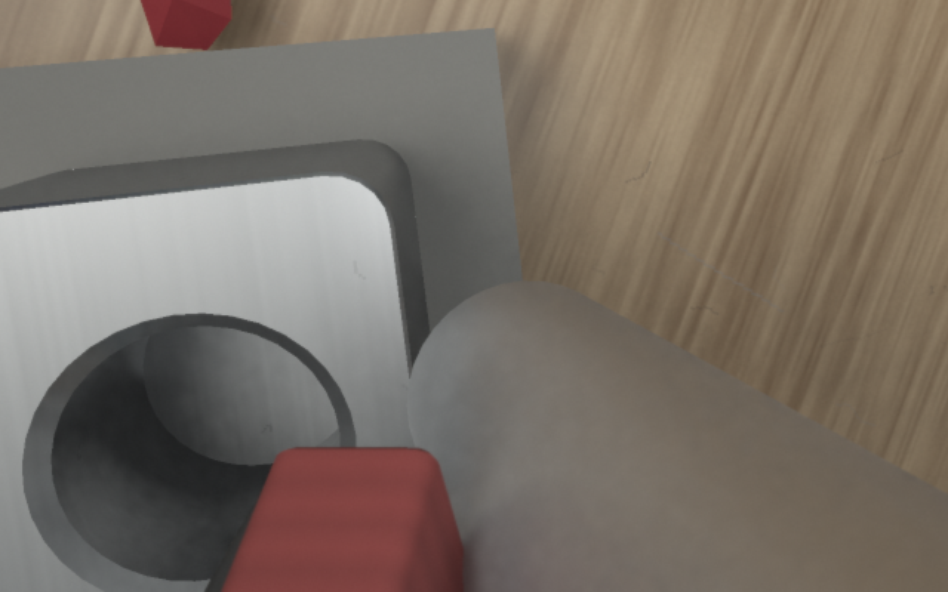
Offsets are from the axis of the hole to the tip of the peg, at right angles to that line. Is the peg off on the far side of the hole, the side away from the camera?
No
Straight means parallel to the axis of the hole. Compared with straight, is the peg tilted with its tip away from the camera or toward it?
It's tilted with its tip away from the camera.
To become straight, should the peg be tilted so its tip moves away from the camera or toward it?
It should be tilted so its tip moves toward the camera.
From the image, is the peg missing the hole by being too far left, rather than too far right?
No
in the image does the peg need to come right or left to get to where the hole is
left
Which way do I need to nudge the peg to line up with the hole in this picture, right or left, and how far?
Left, 32.3 mm
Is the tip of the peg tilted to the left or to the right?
The tip is tilted to the left.
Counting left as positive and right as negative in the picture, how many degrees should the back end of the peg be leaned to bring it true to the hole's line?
5.6°
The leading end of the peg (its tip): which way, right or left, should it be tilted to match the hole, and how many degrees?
Right, 5.6°
